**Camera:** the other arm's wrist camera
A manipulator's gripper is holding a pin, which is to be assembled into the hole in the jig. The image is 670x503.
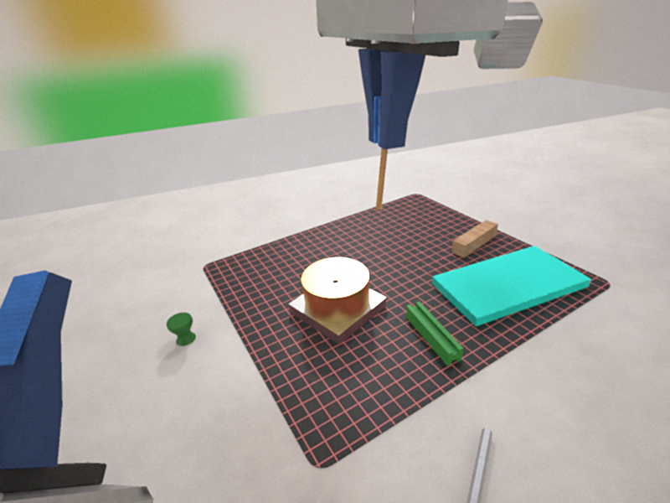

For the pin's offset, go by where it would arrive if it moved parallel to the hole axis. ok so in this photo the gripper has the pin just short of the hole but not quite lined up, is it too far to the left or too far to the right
too far to the right

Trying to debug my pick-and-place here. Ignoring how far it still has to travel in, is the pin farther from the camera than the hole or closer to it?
Closer

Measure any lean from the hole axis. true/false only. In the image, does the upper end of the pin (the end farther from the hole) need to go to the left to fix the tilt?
true

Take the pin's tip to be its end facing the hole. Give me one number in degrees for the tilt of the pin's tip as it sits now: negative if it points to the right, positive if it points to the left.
+5°
